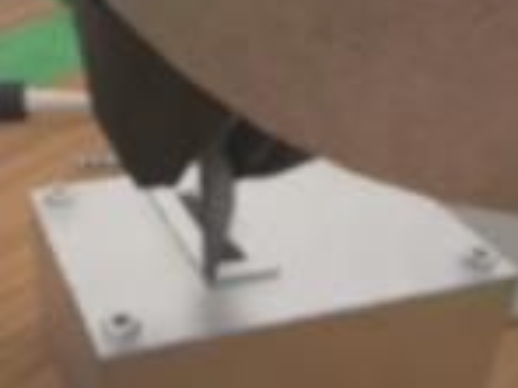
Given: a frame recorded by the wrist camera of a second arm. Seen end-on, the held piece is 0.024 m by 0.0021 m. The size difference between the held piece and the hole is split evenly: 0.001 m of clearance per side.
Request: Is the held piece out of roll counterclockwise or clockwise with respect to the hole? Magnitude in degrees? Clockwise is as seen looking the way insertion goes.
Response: 32° clockwise

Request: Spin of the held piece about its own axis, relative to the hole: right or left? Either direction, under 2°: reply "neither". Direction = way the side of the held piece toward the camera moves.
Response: Left

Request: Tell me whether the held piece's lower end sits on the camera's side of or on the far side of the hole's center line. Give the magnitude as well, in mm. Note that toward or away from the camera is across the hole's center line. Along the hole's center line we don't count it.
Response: 8 mm to the camera's side

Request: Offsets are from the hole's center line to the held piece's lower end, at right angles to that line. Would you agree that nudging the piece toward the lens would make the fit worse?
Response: Yes

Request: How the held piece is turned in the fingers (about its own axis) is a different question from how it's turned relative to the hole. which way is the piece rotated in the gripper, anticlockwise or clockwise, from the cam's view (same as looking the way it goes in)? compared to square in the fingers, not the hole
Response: clockwise

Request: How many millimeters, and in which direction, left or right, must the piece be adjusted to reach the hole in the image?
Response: 2 mm, left
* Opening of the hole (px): (208,223)
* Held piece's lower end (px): (220,242)
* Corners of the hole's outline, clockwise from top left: (176,193), (194,190), (245,258), (224,262)
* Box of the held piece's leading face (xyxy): [202, 207, 236, 282]
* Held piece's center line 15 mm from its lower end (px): (218,172)
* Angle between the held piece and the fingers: 38°
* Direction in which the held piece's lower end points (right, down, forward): [0.11, 0.81, 0.57]

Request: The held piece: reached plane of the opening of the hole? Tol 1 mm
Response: Yes
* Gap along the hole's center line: 1 mm
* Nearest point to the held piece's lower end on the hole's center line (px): (208,220)
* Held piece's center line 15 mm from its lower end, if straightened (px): (225,171)
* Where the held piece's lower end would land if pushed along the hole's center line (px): (220,246)
